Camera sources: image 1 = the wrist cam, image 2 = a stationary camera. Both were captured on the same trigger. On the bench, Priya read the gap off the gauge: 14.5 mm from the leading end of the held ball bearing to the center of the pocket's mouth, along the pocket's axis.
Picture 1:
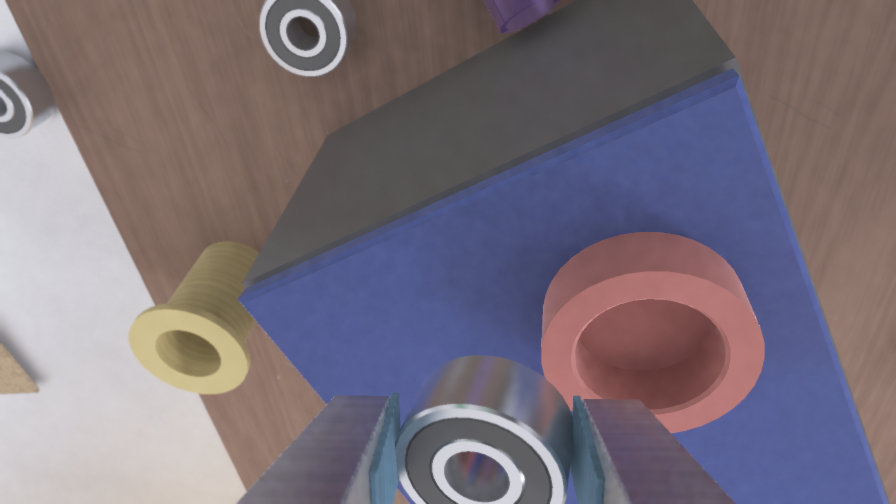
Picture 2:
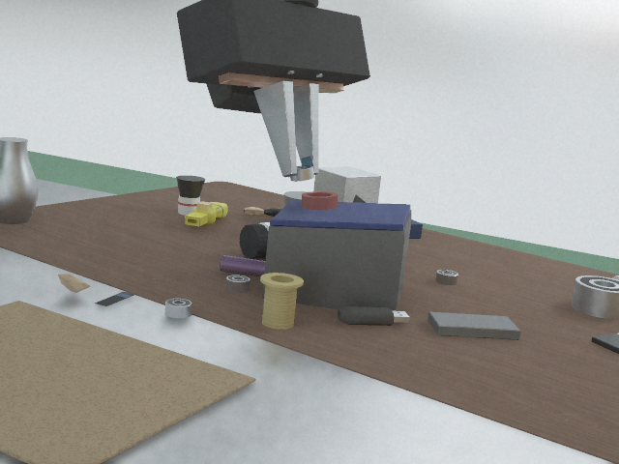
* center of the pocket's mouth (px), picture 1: (648, 360)
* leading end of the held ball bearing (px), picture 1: (493, 421)
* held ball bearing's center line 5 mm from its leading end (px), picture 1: (483, 453)
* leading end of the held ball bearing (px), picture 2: (302, 178)
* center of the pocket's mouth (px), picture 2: (319, 194)
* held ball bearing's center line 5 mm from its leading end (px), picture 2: (301, 172)
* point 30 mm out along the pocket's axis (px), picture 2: (319, 155)
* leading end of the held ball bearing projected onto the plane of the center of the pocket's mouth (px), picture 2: (302, 197)
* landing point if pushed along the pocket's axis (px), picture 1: (503, 338)
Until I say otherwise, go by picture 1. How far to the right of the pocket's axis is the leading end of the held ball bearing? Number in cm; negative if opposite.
-1.84
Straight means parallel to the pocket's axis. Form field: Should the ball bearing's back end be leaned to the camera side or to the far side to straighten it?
The back end should be leaned 6° to the far side.
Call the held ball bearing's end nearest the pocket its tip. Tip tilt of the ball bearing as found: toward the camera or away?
As found, the tip is tilted 6° away from the camera.
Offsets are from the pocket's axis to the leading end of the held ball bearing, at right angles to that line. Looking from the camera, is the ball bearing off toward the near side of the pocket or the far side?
Near side
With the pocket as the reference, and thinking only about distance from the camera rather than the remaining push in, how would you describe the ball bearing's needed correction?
Further from the camera
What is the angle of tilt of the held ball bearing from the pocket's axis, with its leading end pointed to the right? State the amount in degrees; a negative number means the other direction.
6
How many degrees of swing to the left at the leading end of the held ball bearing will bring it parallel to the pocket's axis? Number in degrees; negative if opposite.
6
